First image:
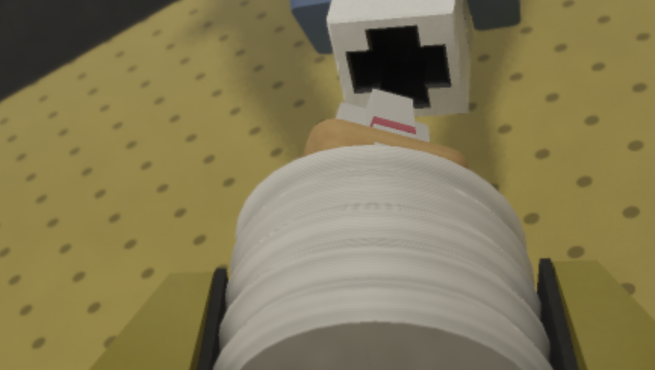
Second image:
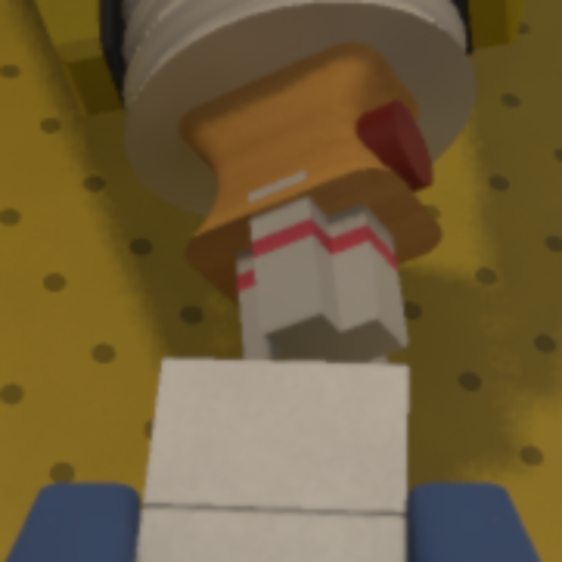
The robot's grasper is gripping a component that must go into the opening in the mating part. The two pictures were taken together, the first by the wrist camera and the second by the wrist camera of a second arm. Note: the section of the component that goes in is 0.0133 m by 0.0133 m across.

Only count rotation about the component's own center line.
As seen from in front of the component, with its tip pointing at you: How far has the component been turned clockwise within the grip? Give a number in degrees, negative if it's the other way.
-20

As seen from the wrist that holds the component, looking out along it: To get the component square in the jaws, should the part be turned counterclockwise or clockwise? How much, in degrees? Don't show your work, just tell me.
counterclockwise, 20°
